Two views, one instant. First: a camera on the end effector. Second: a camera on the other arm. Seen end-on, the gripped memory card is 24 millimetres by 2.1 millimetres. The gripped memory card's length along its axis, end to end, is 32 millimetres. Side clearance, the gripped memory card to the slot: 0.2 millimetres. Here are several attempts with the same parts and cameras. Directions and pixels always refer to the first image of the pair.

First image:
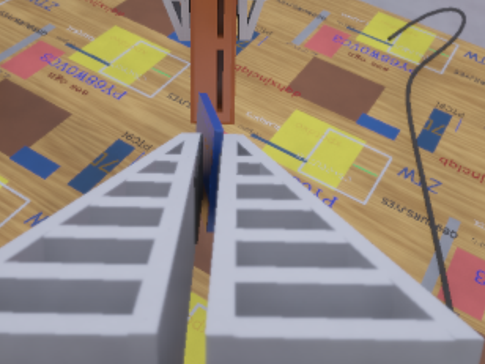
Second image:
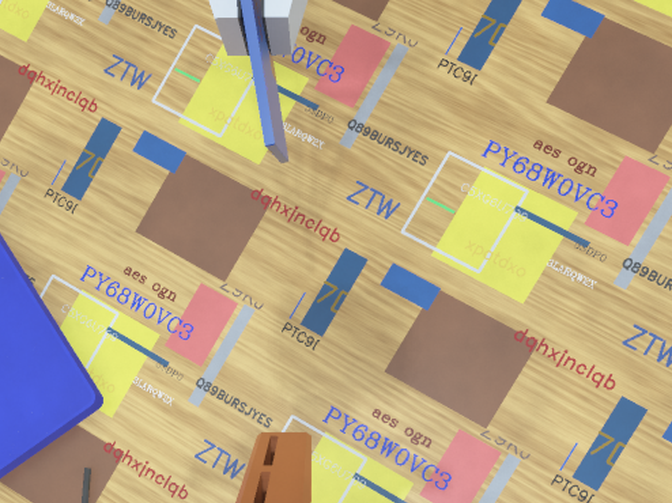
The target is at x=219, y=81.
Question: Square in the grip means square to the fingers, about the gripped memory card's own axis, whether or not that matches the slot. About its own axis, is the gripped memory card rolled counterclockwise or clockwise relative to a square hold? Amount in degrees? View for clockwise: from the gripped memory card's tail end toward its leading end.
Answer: clockwise, 4°

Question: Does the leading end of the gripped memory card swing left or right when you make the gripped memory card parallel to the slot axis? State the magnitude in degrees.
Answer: right, 10°

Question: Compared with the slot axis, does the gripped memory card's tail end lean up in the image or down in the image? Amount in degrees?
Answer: 0°

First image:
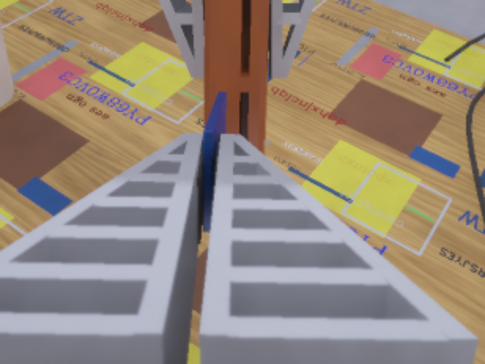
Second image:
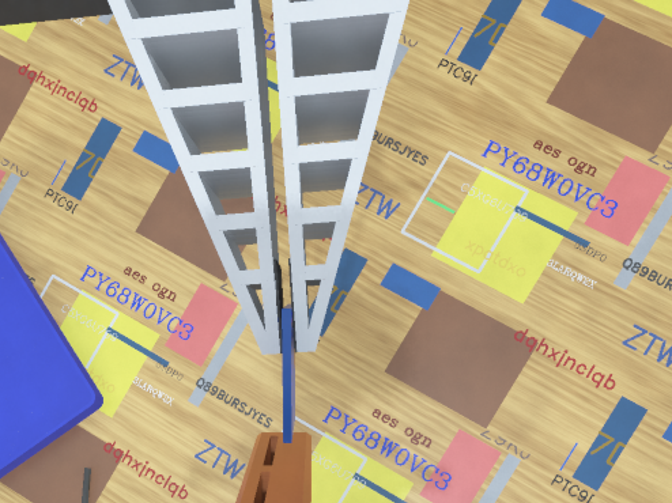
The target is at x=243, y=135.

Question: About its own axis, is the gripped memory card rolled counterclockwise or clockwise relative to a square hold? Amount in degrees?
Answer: 0°

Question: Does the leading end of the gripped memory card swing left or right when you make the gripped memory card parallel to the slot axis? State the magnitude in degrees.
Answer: right, 1°

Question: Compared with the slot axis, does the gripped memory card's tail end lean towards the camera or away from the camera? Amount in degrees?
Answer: away, 2°

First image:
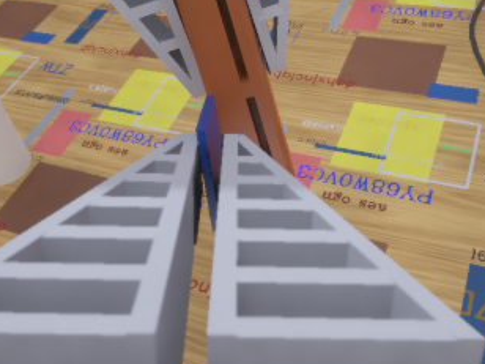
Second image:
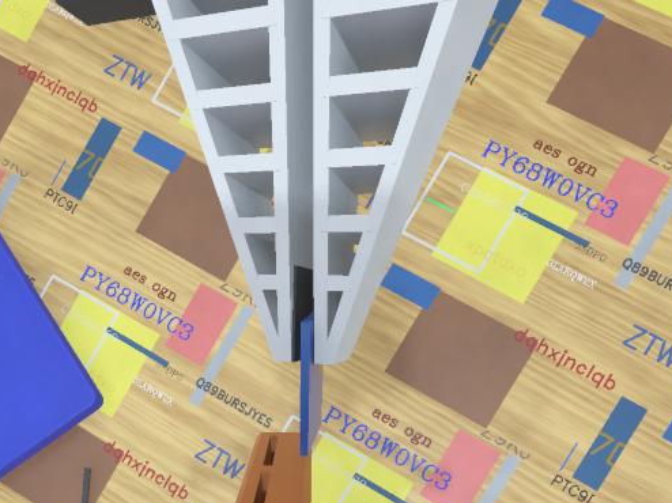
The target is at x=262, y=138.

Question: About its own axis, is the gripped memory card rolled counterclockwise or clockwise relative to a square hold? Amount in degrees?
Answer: counterclockwise, 9°

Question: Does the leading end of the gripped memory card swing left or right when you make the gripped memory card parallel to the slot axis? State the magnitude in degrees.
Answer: left, 1°

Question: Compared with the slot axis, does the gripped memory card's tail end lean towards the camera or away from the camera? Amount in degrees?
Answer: towards, 2°

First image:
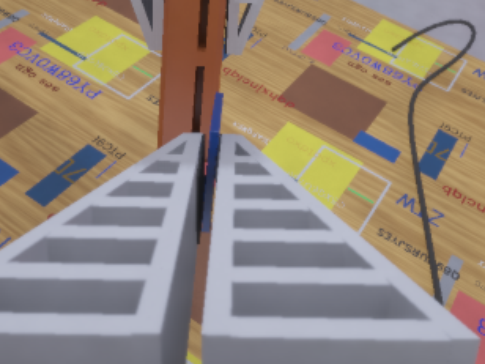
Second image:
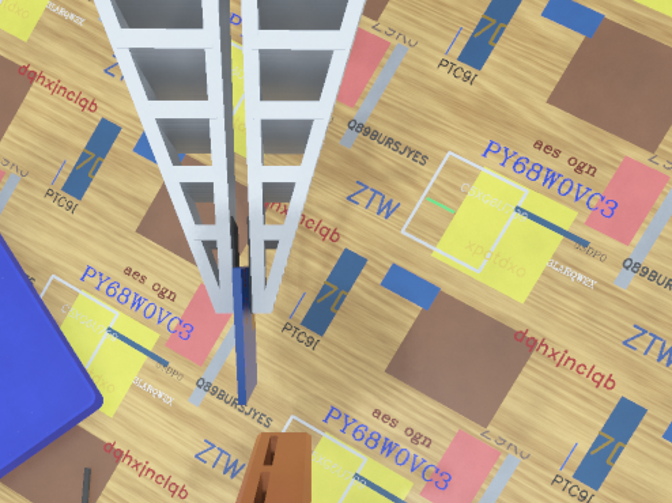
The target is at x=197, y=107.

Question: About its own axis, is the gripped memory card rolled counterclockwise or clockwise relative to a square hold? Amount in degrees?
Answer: clockwise, 4°

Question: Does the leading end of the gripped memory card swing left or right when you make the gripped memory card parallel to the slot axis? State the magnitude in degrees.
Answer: 0°

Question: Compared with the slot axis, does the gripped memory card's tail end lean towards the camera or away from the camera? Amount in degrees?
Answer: 0°
